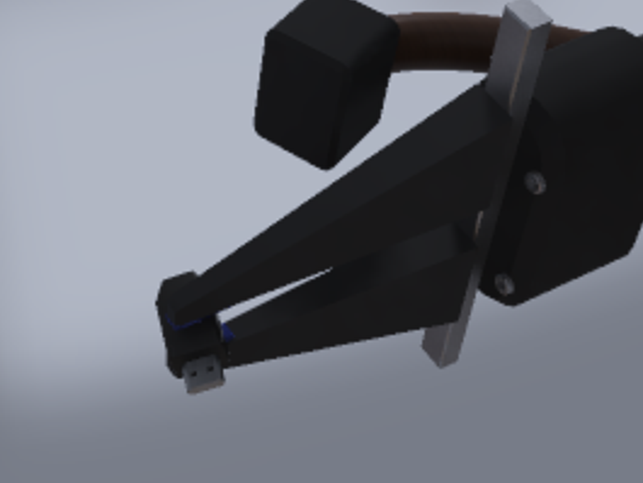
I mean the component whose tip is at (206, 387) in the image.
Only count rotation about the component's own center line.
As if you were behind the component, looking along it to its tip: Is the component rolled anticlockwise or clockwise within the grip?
Clockwise

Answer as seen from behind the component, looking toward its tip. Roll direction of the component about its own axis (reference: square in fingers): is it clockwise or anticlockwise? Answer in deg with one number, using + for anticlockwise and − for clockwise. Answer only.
-15.6
